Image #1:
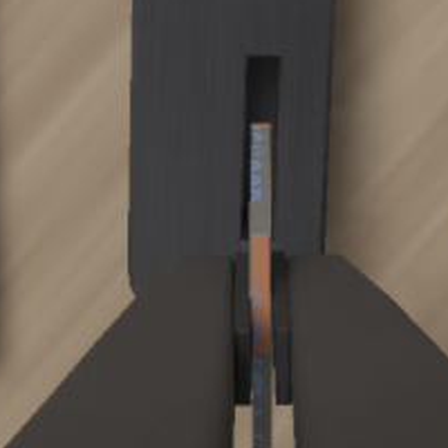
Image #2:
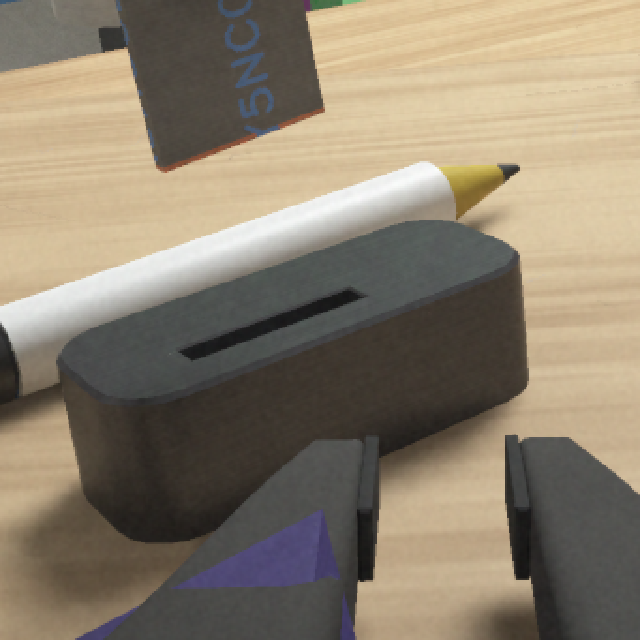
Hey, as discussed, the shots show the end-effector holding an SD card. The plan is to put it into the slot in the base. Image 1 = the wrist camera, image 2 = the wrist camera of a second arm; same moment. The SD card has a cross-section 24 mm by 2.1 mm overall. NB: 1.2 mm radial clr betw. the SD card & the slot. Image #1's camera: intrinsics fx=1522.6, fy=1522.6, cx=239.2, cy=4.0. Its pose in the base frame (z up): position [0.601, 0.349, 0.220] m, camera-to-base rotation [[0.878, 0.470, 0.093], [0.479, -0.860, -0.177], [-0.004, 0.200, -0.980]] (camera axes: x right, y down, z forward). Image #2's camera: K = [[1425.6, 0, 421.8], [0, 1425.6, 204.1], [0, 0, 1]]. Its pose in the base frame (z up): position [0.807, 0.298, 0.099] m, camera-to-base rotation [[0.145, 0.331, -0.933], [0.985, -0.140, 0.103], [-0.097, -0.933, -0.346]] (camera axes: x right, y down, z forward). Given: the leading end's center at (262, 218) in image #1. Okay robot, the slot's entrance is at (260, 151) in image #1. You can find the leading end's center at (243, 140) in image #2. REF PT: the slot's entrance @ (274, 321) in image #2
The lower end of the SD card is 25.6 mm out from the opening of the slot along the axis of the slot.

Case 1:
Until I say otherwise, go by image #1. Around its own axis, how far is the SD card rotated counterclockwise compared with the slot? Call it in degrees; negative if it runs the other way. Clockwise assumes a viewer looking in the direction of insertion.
2
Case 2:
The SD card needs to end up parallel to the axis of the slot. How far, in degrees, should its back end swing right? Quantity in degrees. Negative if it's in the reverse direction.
1
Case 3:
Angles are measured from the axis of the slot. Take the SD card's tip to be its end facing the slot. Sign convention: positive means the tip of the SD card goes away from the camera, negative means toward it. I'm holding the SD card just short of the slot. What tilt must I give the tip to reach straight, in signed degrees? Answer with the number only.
4
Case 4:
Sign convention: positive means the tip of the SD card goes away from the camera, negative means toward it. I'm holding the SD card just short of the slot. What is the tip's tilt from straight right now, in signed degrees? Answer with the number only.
-4
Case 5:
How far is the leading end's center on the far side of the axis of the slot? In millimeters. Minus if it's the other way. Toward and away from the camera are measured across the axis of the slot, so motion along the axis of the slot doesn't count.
0.5
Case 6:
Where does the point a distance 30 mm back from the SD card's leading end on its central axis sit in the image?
(261, 336)
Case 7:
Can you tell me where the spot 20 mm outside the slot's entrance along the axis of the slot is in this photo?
(262, 198)
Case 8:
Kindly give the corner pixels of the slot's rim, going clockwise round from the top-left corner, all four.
(247, 57), (280, 58), (273, 243), (241, 242)
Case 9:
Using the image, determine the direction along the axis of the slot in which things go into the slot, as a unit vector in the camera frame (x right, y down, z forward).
[0.00, -0.20, 0.98]
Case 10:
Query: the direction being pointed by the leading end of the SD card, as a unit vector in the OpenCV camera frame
[0.02, -0.26, 0.96]
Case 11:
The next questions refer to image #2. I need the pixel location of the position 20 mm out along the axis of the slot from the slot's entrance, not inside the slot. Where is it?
(253, 180)
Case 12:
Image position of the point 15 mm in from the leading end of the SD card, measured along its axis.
(218, 26)
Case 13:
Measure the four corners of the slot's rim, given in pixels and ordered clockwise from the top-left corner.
(177, 348), (348, 287), (365, 296), (193, 359)
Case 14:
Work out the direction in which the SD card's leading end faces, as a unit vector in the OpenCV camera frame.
[0.16, 0.92, 0.37]
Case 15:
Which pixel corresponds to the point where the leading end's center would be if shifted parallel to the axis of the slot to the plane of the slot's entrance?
(270, 323)
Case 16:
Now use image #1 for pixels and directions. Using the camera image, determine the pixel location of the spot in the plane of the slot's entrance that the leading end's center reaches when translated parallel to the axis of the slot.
(260, 154)
